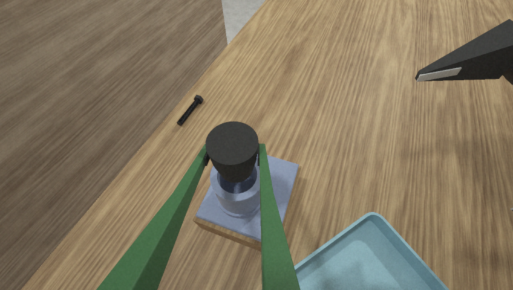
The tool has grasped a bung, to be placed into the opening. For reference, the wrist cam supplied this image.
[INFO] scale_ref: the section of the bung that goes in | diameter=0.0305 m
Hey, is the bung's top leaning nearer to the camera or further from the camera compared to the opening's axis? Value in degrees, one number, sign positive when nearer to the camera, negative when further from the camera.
-1
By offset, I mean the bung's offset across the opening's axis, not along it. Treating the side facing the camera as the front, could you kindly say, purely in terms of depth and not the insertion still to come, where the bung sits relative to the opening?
Behind it
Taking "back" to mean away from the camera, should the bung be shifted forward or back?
forward
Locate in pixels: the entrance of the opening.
[237, 174]
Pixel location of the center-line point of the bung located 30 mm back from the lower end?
[232, 144]
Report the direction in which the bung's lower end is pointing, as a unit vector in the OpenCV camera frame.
[0.00, 0.56, 0.83]
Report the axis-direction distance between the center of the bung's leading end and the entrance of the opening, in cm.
0.91 cm
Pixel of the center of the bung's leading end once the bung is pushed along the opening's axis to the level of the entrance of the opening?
[237, 172]
